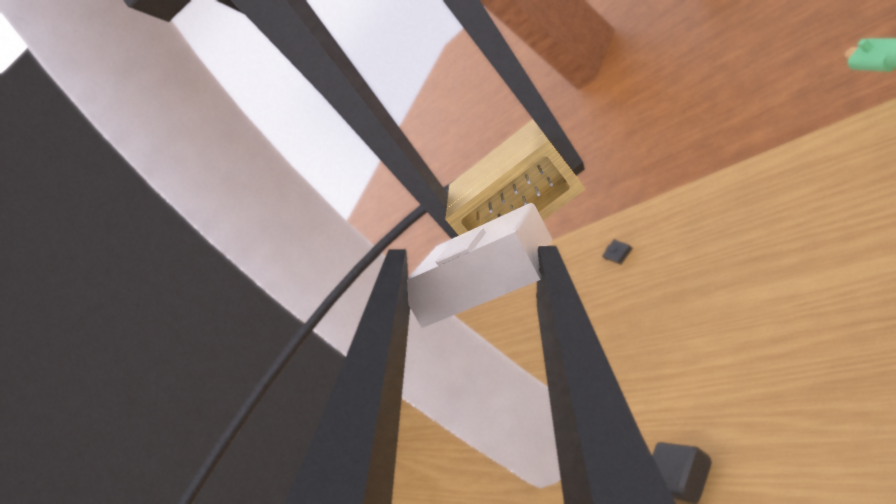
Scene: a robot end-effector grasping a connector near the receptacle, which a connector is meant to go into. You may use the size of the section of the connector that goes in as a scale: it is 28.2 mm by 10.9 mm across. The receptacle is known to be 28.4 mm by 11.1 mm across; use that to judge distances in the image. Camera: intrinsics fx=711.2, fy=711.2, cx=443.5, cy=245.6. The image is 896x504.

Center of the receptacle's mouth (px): (514, 204)
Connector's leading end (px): (492, 244)
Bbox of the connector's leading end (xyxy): [434, 201, 553, 283]
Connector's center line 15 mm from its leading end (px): (478, 265)
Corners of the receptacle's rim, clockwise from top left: (459, 220), (545, 154), (571, 187), (485, 252)
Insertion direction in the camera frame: [0.03, -0.30, 0.95]
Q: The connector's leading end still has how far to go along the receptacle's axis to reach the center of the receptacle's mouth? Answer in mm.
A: Can't tell exactly when looking along the axis: about 0 to 17 mm. A side view would settle it.
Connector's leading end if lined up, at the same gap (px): (518, 219)
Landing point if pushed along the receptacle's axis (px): (490, 227)
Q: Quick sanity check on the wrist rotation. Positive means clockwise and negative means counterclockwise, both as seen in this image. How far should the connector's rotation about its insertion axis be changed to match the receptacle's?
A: -10°
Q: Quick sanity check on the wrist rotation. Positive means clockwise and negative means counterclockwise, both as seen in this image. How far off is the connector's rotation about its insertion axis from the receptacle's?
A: 10°
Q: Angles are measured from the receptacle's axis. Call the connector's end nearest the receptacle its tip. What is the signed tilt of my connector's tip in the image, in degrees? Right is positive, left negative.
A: 14°
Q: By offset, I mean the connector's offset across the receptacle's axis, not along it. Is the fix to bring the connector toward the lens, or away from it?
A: Toward the lens, 5.0 mm.
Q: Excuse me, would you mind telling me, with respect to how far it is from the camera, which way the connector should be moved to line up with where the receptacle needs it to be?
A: Nearer the camera
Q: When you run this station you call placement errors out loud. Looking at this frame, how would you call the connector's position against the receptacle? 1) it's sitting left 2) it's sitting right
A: 1
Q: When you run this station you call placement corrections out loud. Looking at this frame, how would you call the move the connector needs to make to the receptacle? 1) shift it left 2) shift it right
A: 2
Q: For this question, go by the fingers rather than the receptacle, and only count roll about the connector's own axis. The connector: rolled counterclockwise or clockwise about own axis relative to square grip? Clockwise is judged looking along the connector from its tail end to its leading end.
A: Counterclockwise
